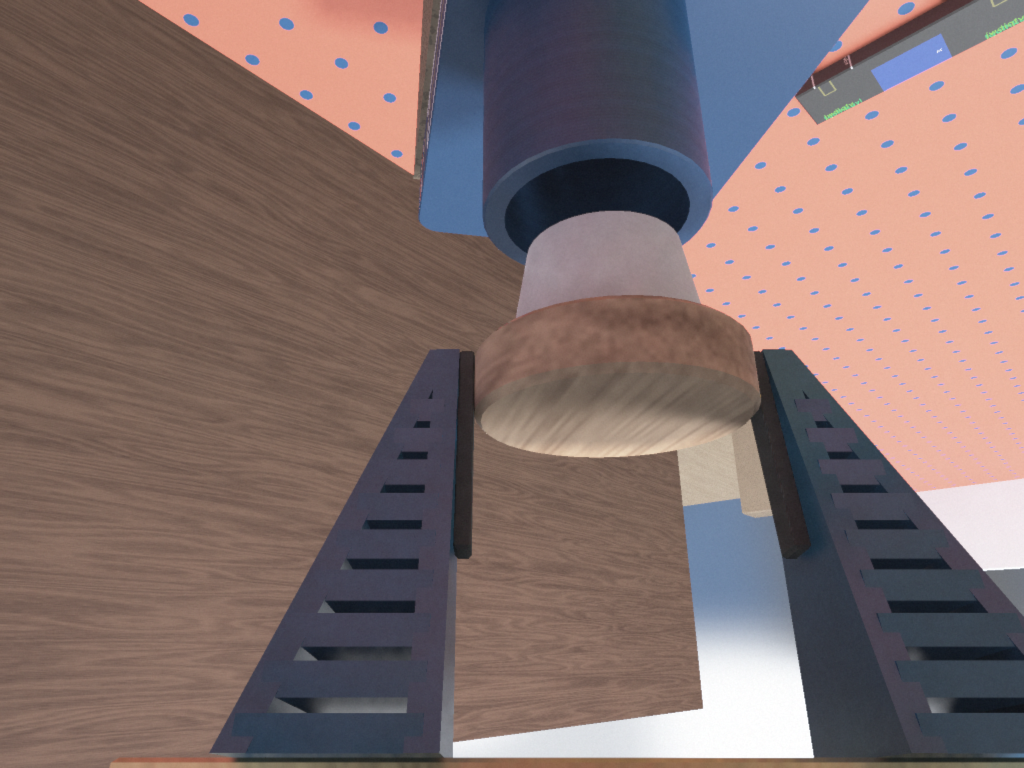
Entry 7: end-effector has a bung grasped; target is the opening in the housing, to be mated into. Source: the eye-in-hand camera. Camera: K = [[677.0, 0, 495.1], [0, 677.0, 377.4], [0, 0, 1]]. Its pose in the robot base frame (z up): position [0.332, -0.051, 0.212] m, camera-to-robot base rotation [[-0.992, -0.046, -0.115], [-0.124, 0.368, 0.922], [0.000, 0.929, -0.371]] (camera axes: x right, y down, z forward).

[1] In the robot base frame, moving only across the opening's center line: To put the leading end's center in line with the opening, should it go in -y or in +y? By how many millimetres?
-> 0 mm
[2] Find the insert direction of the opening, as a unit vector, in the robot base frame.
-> [0.00, 0.00, -1.00]
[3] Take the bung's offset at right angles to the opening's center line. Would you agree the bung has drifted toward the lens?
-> No
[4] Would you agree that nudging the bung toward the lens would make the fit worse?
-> No
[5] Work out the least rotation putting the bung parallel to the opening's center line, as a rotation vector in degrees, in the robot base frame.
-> [0, 0, 0]
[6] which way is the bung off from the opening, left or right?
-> right
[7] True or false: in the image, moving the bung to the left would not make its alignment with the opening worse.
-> True
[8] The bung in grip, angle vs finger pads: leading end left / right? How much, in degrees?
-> 0 degrees
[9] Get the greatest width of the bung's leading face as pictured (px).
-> 154 px
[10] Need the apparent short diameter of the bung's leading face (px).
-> 81 px
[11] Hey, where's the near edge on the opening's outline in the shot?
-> (591, 159)
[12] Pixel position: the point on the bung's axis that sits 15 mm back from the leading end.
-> (608, 340)
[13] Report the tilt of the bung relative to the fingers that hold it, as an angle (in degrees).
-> 10 degrees
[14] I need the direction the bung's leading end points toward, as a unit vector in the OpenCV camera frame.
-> [0.00, -0.93, 0.37]
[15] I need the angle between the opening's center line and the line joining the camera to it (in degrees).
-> 55 degrees
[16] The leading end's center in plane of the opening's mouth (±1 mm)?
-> No
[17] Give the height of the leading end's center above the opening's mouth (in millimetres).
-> 7 mm
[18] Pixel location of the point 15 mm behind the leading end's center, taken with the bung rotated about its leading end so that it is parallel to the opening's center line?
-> (608, 340)
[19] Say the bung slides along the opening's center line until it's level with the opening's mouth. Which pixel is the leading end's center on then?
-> (600, 220)
